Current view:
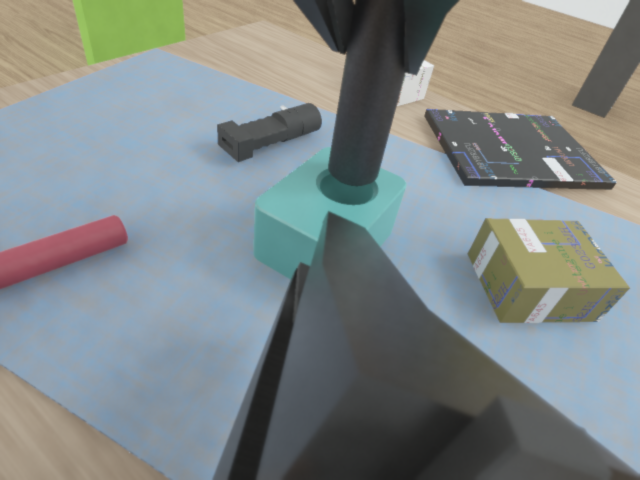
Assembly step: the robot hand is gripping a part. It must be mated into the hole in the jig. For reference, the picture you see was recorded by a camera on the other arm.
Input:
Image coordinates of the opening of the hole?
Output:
(347,184)
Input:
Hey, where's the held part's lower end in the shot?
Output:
(352,172)
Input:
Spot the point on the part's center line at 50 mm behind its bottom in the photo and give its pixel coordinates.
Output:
(375,67)
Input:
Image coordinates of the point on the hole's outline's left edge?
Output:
(320,179)
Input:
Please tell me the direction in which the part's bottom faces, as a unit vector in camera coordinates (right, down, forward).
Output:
[-0.12, 0.70, 0.71]
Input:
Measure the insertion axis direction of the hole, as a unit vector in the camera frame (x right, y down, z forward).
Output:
[-0.13, 0.72, 0.69]
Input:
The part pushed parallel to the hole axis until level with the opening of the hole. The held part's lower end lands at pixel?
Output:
(351,178)
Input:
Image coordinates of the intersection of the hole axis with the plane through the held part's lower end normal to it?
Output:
(348,179)
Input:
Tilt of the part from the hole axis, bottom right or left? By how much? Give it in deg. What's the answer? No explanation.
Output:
0.0°
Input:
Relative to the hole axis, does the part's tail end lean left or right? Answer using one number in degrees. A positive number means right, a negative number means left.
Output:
0.0
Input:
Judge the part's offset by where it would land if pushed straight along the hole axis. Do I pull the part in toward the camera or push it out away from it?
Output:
Pull it in toward the camera, 5.6 mm.
